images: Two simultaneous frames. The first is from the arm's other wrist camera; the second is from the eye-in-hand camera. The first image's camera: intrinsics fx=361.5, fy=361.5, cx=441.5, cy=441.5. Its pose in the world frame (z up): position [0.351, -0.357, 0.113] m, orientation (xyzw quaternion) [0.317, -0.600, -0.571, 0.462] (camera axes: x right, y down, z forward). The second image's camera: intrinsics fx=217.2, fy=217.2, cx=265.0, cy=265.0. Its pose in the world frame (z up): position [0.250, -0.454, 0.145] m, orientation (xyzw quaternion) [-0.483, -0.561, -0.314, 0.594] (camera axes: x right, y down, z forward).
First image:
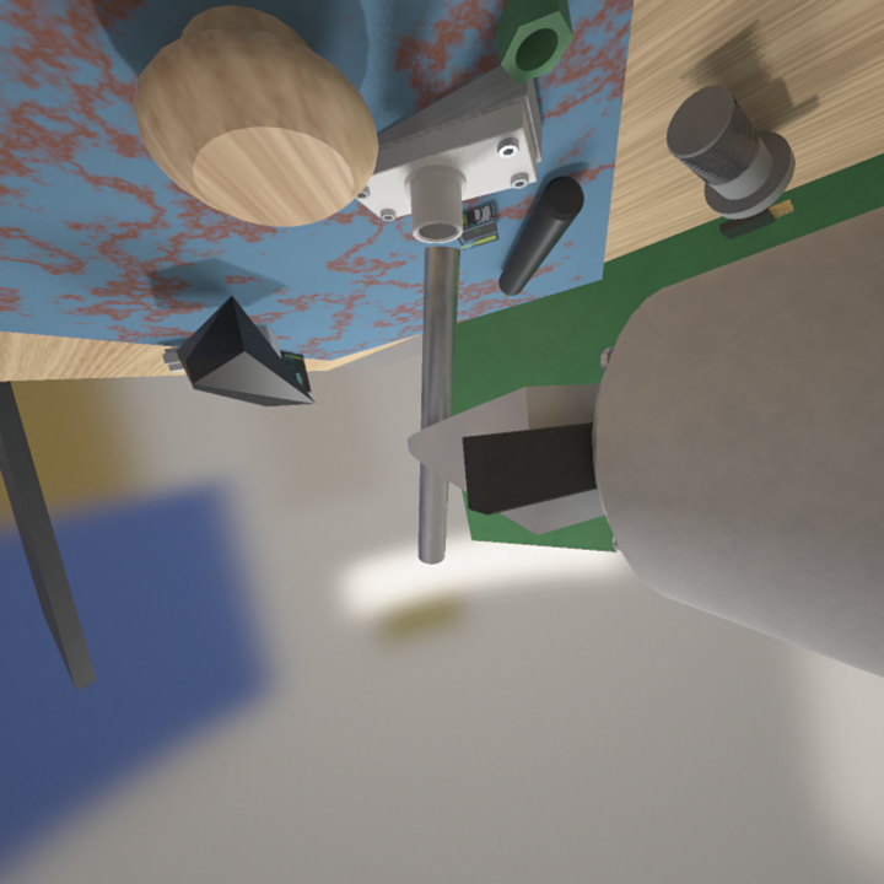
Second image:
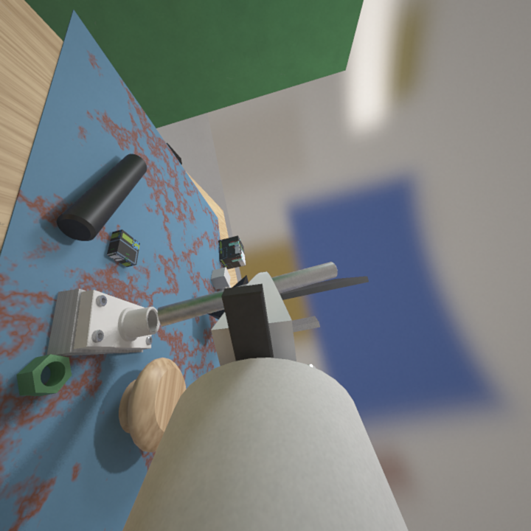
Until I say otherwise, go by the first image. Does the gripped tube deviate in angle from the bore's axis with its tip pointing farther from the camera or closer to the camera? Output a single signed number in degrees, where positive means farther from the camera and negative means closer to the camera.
-10
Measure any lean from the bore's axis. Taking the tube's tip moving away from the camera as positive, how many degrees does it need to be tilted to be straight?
10°
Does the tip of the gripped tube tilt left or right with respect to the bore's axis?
Right
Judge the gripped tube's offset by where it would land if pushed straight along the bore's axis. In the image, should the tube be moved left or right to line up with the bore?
Left
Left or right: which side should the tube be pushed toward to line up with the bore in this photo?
left
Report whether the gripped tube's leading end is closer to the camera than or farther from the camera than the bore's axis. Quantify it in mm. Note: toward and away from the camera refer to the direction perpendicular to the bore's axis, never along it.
1 mm farther
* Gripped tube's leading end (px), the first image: (442, 249)
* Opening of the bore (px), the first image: (437, 233)
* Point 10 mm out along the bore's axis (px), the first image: (439, 261)
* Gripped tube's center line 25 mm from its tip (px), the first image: (439, 319)
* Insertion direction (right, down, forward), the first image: [-0.05, -0.99, -0.14]
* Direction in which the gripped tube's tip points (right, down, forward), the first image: [0.04, -0.95, -0.32]
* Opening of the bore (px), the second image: (153, 320)
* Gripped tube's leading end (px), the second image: (160, 316)
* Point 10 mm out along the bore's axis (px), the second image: (168, 317)
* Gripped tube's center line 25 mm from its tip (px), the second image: (197, 306)
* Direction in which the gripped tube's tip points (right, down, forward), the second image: [-0.94, 0.23, -0.24]
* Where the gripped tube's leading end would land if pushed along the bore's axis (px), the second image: (152, 318)
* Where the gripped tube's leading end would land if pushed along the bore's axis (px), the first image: (441, 234)
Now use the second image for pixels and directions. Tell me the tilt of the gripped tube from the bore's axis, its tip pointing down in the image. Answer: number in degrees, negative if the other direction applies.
6
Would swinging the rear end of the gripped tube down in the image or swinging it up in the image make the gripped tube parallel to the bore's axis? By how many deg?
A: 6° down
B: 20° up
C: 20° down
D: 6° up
A
